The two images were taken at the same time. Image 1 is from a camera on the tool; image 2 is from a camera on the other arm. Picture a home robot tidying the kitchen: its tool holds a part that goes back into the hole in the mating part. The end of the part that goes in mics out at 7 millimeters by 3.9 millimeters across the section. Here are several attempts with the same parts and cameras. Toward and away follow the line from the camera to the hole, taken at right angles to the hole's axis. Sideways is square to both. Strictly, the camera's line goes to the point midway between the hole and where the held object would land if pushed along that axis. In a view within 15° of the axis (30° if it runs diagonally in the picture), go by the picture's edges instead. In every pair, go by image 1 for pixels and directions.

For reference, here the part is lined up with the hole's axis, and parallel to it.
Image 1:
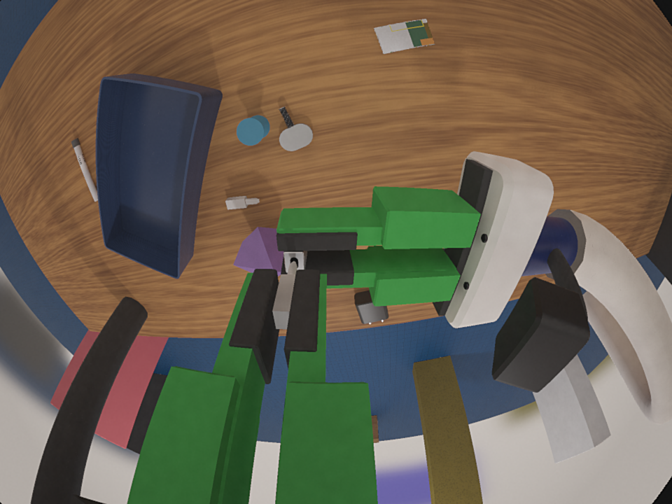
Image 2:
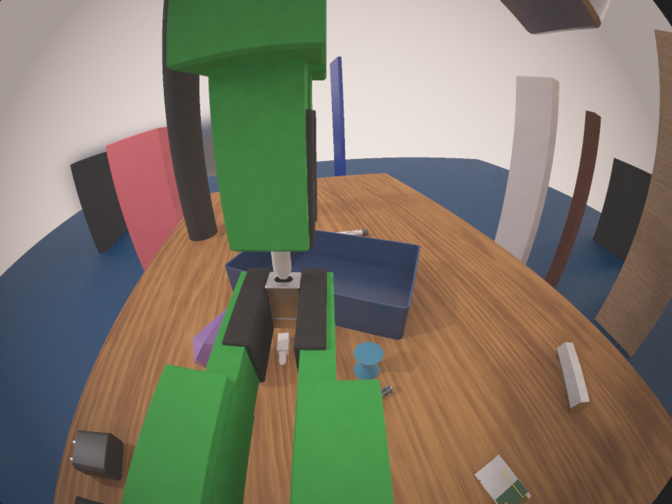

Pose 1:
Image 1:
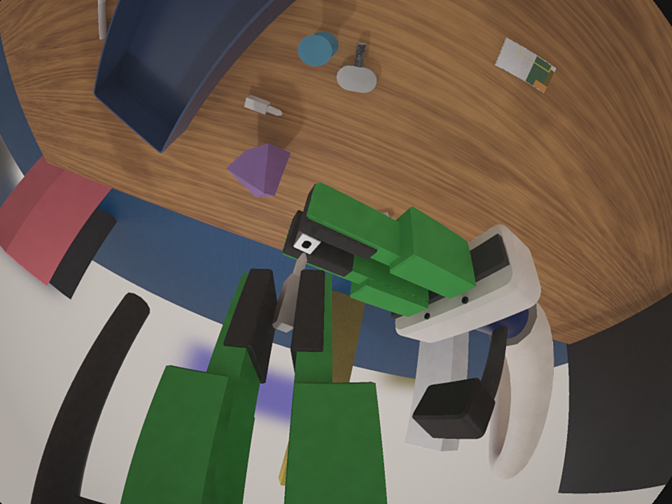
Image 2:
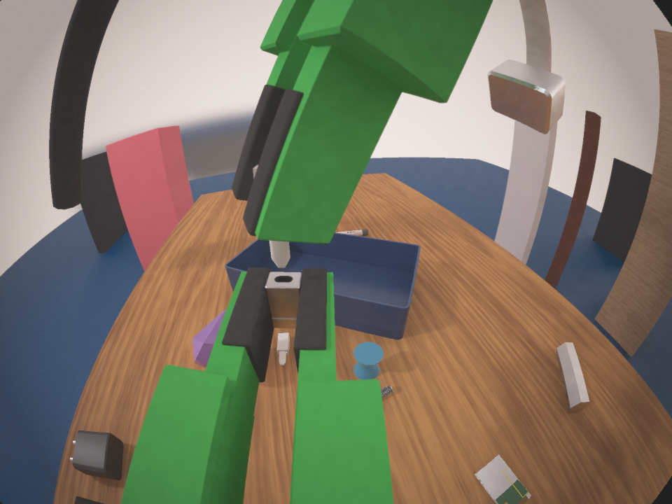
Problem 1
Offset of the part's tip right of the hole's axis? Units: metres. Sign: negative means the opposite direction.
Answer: 0.0001
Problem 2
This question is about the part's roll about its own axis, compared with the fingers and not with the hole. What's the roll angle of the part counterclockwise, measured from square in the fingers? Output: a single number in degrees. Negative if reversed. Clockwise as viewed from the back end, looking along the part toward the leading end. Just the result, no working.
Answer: -27
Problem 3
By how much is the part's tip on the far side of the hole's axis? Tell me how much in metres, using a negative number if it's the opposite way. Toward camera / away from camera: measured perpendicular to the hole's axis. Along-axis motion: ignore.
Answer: 0.0001
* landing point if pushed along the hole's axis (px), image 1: (306, 244)

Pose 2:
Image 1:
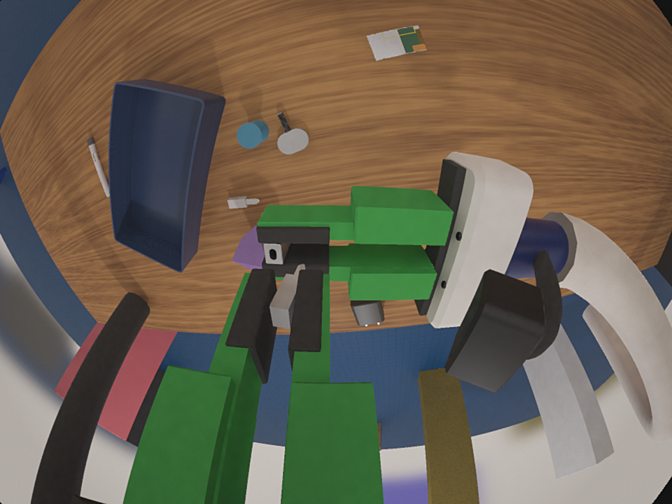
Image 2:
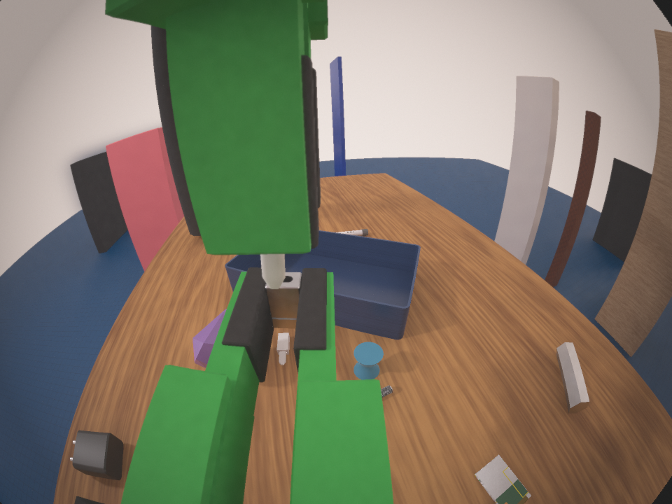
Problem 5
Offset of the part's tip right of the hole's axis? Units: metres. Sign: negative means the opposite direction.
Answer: 0.0175
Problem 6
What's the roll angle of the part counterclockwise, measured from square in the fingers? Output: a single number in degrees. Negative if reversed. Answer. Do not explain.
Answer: -1
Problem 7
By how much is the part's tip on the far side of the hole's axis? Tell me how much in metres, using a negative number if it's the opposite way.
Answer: -0.0073
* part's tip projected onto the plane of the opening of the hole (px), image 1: (306, 254)

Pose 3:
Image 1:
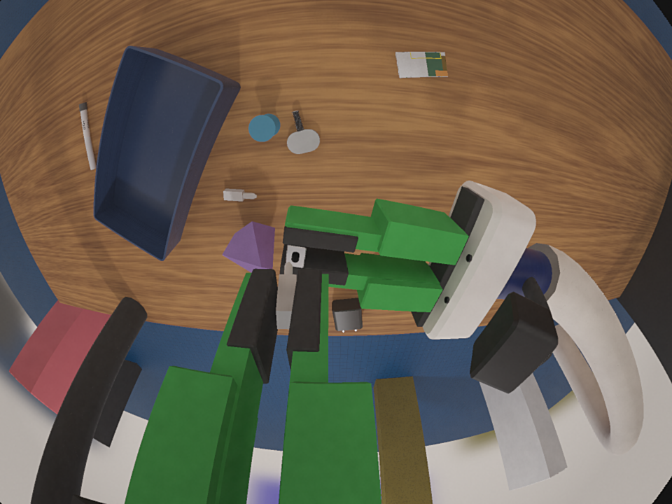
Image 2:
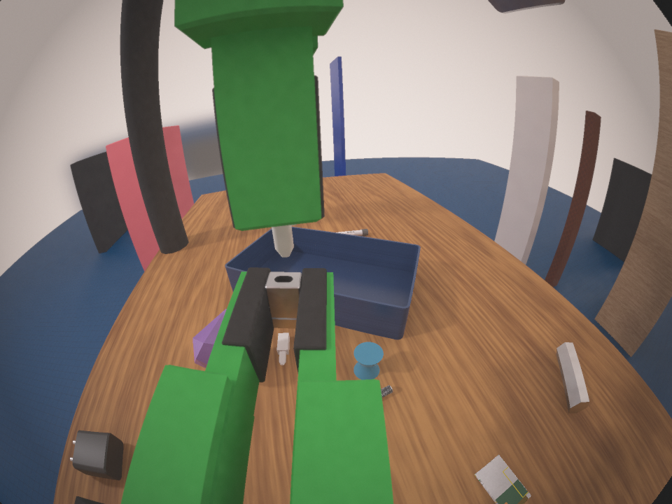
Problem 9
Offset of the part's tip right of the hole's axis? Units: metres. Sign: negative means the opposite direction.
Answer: -0.0027
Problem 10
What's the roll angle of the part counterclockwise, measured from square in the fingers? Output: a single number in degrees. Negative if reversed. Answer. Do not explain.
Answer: -5
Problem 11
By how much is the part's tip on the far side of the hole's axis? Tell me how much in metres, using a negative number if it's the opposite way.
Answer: -0.0011
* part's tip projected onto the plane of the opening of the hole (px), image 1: (290, 254)

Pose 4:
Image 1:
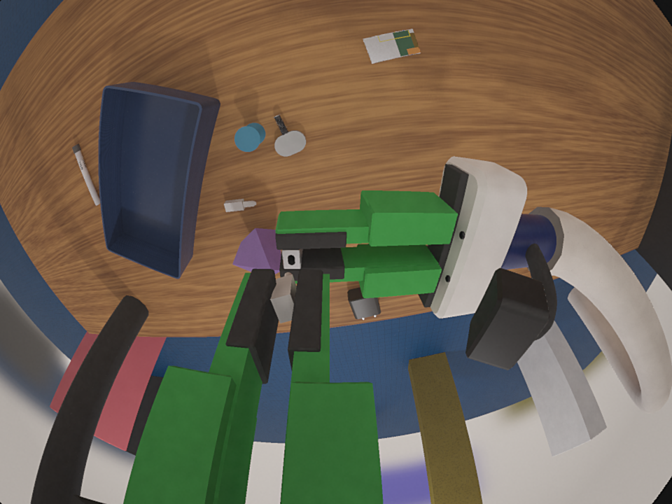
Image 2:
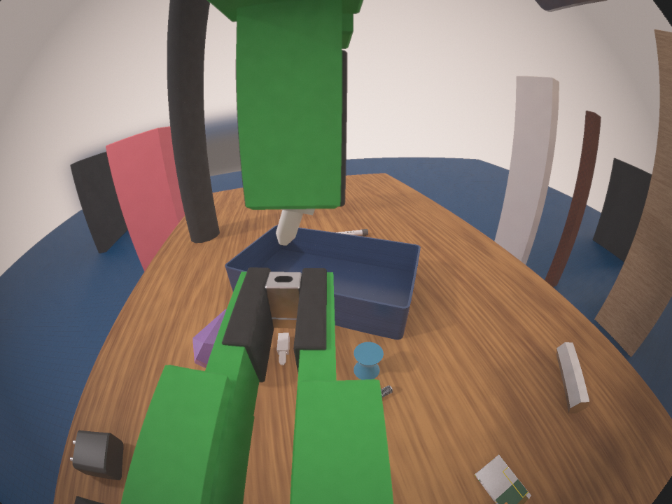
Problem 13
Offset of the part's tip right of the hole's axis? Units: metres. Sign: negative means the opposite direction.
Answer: 0.0003
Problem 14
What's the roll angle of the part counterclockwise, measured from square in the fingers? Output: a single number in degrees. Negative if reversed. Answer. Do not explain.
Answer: 16
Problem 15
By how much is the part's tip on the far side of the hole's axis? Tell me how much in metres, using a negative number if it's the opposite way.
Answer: -0.0015
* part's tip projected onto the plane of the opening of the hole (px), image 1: (292, 258)

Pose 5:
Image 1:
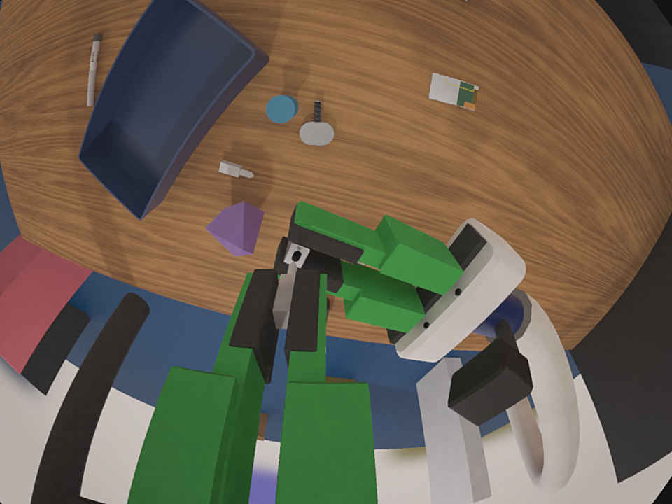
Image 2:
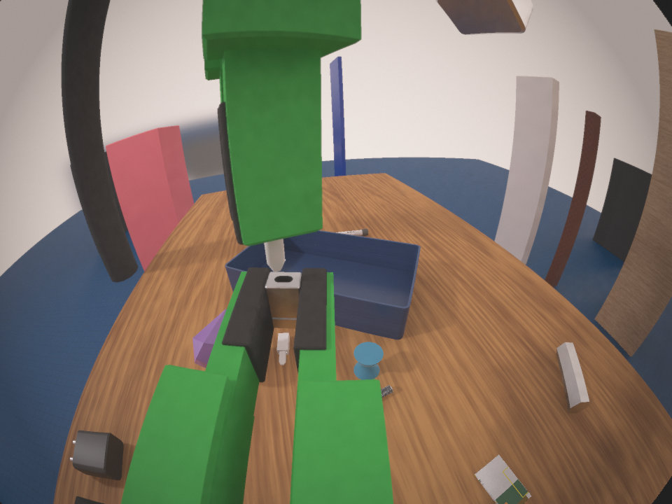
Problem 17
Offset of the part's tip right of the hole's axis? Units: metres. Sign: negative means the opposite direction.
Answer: -0.0005
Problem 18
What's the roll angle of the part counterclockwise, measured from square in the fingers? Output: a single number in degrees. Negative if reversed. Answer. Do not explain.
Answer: 0
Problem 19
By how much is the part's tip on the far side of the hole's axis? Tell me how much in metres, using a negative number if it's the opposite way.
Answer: 0.0021
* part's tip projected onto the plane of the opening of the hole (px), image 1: (294, 259)
